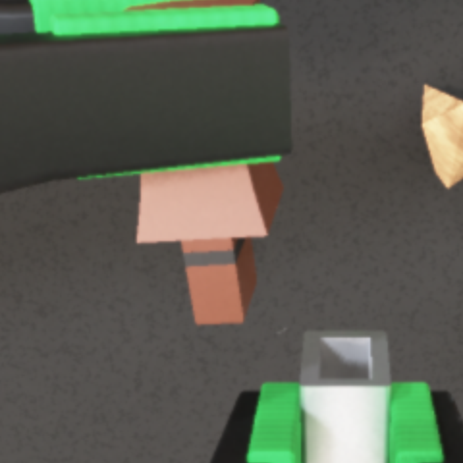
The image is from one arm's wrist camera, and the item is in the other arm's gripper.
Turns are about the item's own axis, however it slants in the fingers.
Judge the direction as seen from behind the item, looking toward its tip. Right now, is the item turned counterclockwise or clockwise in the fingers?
clockwise
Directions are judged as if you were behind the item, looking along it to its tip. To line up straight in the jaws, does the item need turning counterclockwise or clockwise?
counterclockwise
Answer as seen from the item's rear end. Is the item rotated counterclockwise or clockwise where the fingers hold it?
clockwise
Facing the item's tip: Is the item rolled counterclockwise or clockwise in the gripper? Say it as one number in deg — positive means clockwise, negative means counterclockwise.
-24
